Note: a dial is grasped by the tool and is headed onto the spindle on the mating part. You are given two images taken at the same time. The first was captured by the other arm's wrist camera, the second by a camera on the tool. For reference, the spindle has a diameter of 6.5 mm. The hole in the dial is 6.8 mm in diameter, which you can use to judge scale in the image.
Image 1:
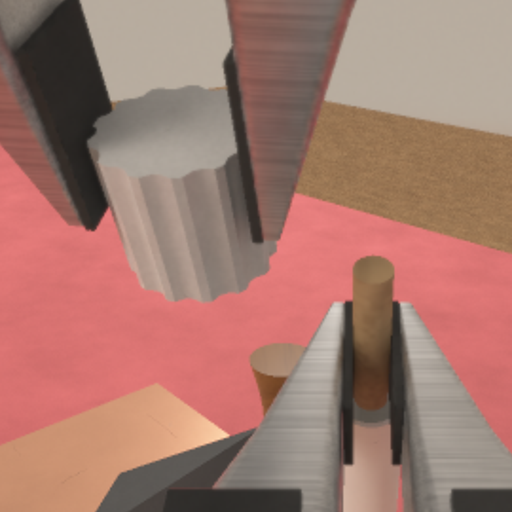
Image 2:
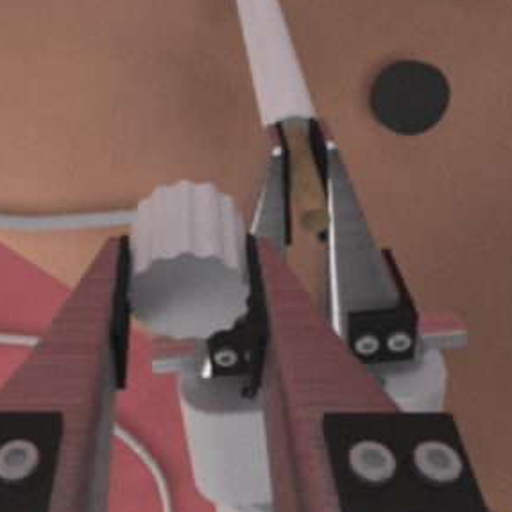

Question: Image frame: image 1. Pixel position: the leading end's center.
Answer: (204, 251)

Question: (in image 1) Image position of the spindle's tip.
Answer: (373, 269)

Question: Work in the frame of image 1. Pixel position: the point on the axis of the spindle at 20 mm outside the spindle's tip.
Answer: (375, 158)

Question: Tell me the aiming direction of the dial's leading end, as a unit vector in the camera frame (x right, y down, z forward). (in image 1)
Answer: [0.01, 0.65, 0.76]

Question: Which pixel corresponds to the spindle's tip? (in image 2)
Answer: (315, 221)

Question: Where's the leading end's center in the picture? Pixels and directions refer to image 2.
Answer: (187, 225)

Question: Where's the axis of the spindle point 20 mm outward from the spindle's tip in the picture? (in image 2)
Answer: (333, 287)

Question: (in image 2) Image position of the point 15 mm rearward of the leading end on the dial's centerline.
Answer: (188, 274)

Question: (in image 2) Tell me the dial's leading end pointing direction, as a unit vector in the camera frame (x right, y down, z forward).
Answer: [0.01, -0.68, 0.74]

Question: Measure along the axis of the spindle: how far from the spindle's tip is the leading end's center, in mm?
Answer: 0.8 mm

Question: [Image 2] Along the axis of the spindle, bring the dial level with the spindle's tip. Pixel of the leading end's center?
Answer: (187, 223)

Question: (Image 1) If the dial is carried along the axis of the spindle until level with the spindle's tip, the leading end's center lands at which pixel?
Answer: (205, 255)

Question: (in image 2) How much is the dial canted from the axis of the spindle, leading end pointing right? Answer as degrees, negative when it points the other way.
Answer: 1

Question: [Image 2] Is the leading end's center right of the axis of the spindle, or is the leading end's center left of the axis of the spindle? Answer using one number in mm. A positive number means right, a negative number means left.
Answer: -26.5

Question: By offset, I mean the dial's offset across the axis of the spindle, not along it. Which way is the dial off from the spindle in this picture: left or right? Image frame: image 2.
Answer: left

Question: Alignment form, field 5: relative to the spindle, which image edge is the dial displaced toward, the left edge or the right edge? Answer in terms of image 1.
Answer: Left edge

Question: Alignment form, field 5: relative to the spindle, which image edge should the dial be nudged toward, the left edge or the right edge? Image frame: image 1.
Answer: Right edge
